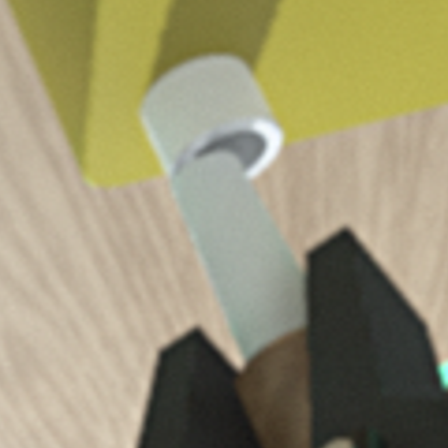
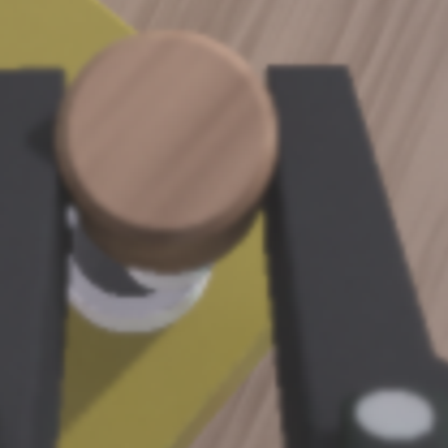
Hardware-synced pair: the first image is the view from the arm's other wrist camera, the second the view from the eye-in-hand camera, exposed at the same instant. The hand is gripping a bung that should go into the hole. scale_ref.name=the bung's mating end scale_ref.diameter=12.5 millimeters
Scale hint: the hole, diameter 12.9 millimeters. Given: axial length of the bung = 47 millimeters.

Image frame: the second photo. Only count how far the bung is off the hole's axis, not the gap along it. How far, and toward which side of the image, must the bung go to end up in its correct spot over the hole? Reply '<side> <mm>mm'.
left 3.9mm
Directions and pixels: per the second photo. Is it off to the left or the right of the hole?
right
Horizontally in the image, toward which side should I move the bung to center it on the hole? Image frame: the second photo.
The left.
